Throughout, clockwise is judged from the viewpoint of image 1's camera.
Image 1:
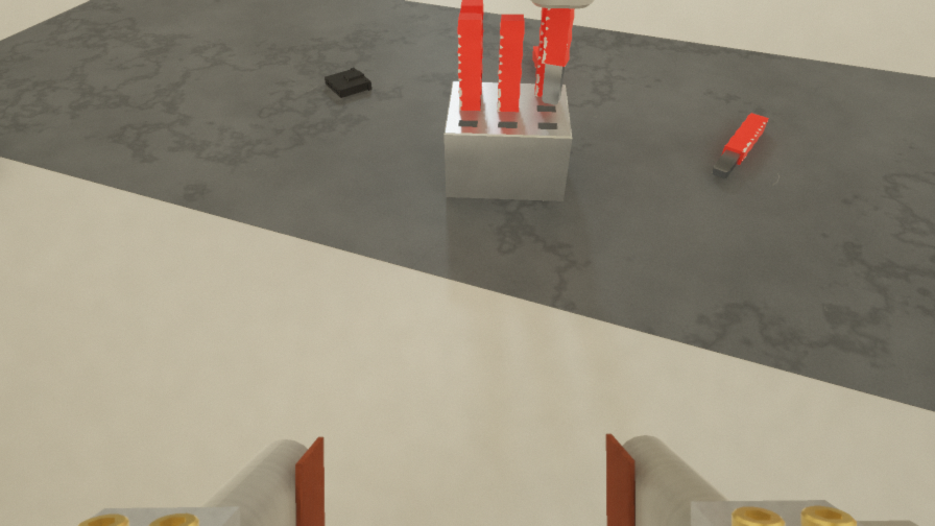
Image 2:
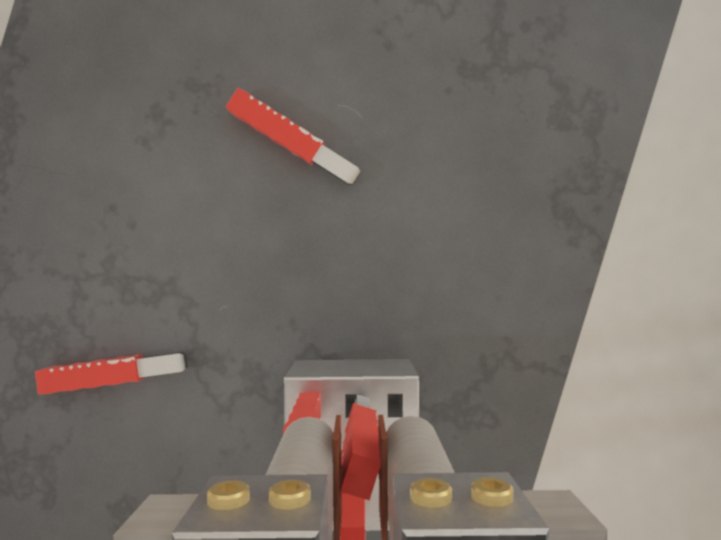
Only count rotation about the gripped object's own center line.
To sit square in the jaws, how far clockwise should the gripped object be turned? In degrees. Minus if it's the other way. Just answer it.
-18

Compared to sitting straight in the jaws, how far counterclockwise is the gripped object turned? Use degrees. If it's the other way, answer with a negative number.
-18
